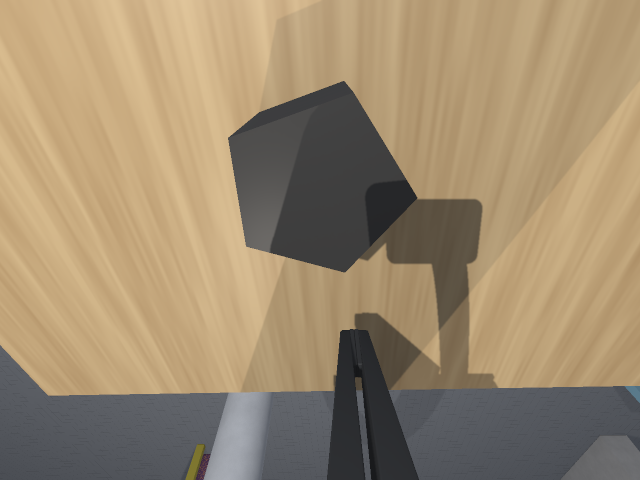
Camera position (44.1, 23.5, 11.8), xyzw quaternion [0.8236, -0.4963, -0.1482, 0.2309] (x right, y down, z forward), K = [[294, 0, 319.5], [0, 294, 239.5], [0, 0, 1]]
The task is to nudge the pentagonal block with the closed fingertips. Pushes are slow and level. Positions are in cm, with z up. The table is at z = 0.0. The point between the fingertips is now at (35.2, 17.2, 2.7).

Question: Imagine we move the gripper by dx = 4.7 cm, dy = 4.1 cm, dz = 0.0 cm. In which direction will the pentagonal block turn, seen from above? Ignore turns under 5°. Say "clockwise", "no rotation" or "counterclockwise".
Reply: no rotation

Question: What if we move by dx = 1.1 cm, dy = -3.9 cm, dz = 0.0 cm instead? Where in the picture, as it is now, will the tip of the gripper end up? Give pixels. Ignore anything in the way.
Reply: (437, 347)

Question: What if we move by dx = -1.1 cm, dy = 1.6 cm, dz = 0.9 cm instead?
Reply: (310, 354)

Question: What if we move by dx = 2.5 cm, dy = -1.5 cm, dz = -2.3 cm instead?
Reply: (403, 277)

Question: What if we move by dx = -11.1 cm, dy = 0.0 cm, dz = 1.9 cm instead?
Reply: (257, 475)
